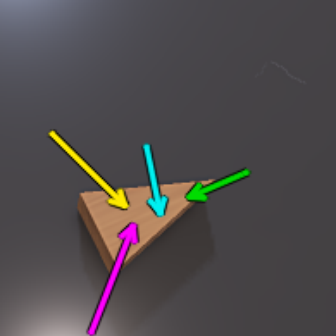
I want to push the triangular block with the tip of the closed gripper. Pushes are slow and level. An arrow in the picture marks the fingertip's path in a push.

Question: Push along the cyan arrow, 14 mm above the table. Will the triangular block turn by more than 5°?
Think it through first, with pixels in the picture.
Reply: The push goes from [146, 146] to [160, 213].
In the picture, it goes mostly down.
The center of mass is at [134, 219].
The push's line passes right of the center of mass.
Pushing down, right of the center of mass, turns it clockwise.
Answer: Yes.
